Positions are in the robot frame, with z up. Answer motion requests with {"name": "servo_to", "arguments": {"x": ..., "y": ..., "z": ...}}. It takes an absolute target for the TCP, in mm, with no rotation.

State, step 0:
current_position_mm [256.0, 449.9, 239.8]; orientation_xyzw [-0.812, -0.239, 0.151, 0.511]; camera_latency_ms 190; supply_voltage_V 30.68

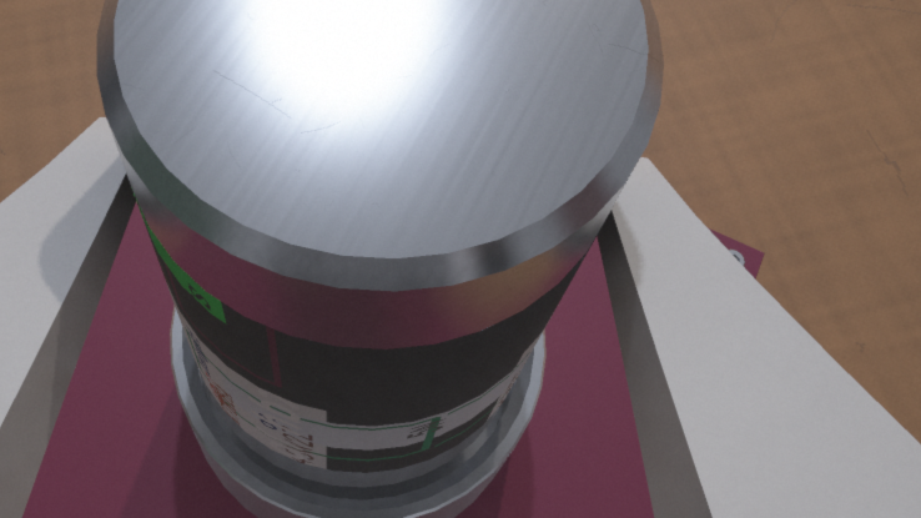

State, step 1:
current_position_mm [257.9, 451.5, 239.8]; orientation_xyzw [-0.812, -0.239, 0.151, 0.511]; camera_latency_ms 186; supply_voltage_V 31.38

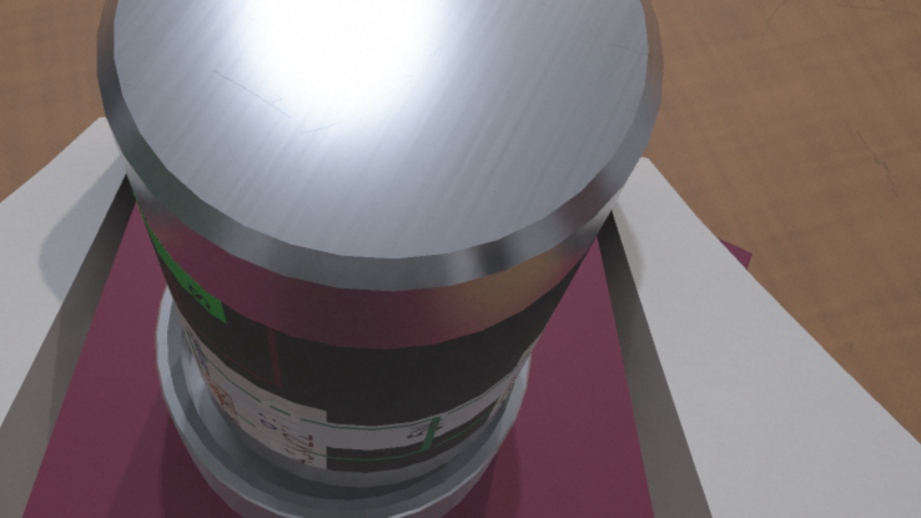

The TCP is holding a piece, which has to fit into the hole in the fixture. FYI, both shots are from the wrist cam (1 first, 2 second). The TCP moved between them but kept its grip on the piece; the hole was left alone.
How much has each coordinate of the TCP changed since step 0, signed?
[1.9, 1.6, 0.0]

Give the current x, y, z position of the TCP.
[257.9, 451.5, 239.8]

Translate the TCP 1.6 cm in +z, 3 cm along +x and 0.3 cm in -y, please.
{"name": "servo_to", "arguments": {"x": 287.9, "y": 448.5, "z": 255.8}}
